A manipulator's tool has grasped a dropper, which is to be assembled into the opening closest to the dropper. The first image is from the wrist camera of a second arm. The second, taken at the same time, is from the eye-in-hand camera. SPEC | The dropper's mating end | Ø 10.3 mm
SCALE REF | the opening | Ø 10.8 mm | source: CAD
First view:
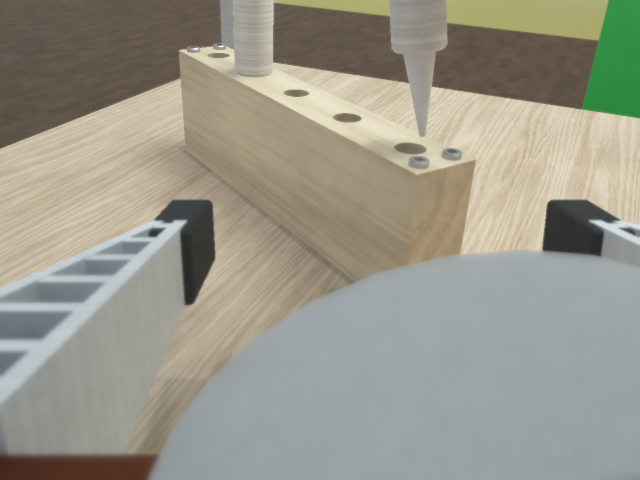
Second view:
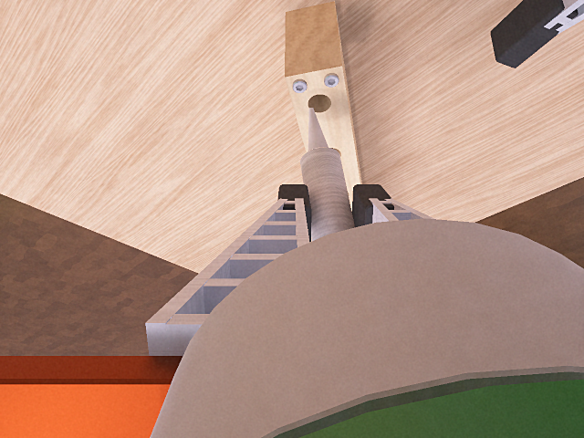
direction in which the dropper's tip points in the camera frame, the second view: [-0.11, -0.86, 0.49]
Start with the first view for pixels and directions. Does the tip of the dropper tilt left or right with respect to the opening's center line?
right
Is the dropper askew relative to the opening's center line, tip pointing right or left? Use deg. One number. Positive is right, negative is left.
9
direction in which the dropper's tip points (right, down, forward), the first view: [0.10, 0.90, 0.43]
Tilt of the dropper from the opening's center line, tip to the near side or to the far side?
near side
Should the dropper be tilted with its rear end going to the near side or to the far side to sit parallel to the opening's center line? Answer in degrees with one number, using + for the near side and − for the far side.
2
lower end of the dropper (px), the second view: (311, 109)
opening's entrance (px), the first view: (410, 148)
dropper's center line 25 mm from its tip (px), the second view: (318, 153)
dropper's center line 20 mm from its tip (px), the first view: (420, 74)
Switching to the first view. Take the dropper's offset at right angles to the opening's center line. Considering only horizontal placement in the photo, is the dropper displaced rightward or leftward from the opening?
It's displaced rightward.
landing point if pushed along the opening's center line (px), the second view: (310, 103)
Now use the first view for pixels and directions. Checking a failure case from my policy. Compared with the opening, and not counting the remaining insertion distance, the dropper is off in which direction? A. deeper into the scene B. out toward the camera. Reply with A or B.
A
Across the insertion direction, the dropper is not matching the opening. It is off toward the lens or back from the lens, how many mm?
Back from the lens, 1.9 mm.
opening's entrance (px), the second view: (319, 103)
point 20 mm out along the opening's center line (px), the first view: (417, 88)
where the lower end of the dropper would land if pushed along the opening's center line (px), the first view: (421, 147)
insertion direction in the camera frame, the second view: [0.00, -0.81, 0.58]
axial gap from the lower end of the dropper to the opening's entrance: 3.9 mm
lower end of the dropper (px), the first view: (422, 136)
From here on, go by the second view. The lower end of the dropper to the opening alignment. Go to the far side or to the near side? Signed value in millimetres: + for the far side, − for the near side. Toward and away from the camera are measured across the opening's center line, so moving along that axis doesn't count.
0.5
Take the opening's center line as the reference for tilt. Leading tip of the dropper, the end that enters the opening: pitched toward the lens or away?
Toward the lens
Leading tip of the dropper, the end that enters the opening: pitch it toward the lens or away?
Away
